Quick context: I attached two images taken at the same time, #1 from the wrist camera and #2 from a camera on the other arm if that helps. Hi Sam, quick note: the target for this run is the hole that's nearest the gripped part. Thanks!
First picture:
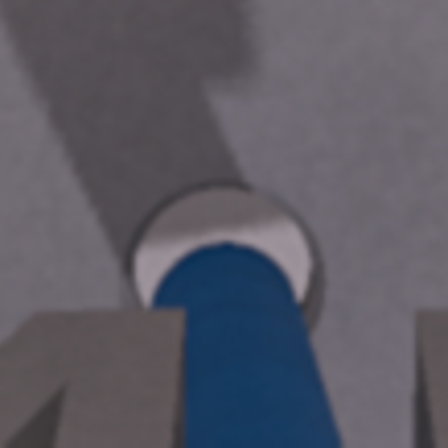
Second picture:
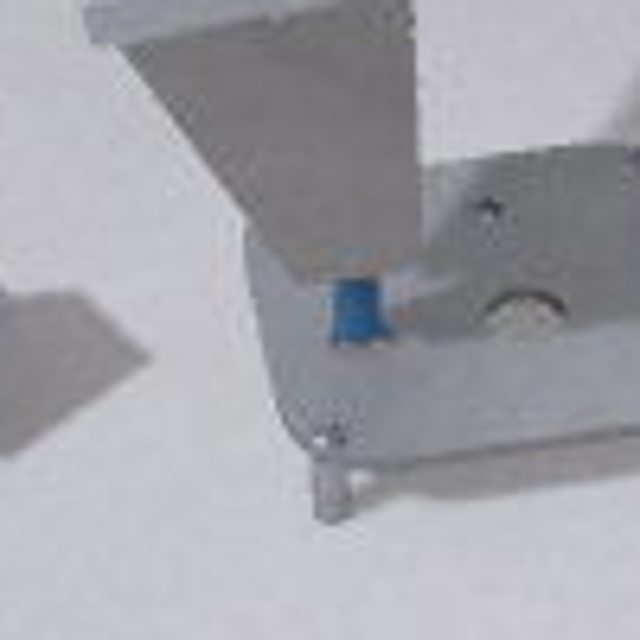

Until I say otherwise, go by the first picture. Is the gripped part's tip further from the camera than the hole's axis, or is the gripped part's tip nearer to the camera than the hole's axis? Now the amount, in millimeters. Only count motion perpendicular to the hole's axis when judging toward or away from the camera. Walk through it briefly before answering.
The first picture: tip at (222, 313), hole at (222, 284)
The second picture: tip at (356, 331), hole at (361, 338)
Let g be the gap along the axis, d the offset away from the first picture's camera, and s the offset to the right in the first picture
s ≈ 0.0 mm
In the first picture it looks 1.2 mm out along the axis: 0.37 g + 0.93 d = 1.2
In the second picture it looks 1.1 mm out along the axis: 0.72 g - 0.02 d - 0.7 s = 1.1
Solving: g = 1.5 mm, d = 0.7 mm
So: 0.7 mm further

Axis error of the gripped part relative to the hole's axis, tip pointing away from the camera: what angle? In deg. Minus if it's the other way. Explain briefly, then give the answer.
Tip at (222, 313)
10 mm back along its center line: (243, 411)
If it were straight, that would be at (224, 419)
The difference has a component of 6.4 px nearer to the camera
At about 25.89 px/mm, that's 6.4 / 25.89 = 0.2 mm
Its back end leans asin(0.2 / 10) = 1° that way, so its tip points further from the camera
So: 1

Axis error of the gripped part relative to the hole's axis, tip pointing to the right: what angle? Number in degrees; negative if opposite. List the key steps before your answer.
Tip at (222, 313)
10 mm back along its center line: (243, 411)
If it were straight, that would be at (224, 419)
The difference has a component of 19.6 px to the right
At about 25.7 px/mm, that's 19.6 / 25.7 = 0.8 mm
Its back end leans asin(0.8 / 10) = 5° that way, so its tip points to the left
So: -5
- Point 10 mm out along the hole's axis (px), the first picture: (224, 384)
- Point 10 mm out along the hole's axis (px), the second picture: (360, 286)
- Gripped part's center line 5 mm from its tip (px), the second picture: (356, 307)
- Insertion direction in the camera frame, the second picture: [0.07, 0.76, 0.65]
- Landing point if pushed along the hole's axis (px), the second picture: (357, 339)
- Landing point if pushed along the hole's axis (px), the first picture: (222, 299)
